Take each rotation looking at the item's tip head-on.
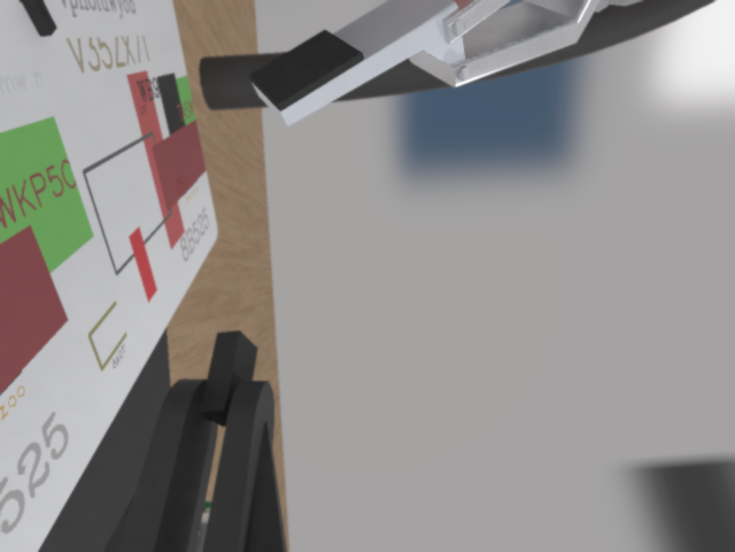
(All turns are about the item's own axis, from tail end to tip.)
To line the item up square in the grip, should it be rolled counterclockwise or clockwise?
Counterclockwise
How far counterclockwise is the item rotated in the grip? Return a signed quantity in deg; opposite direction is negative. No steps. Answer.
-15
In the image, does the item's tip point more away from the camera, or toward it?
Away
